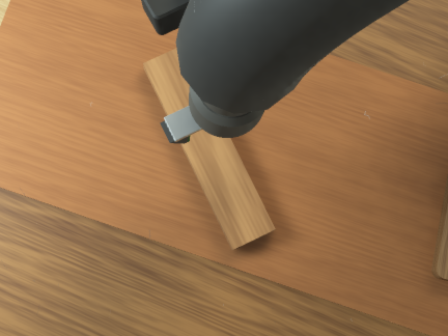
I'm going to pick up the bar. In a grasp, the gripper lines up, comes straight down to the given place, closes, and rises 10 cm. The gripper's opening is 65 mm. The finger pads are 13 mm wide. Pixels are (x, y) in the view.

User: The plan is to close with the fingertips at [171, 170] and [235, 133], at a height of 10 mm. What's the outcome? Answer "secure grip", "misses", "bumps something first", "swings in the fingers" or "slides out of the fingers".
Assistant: secure grip
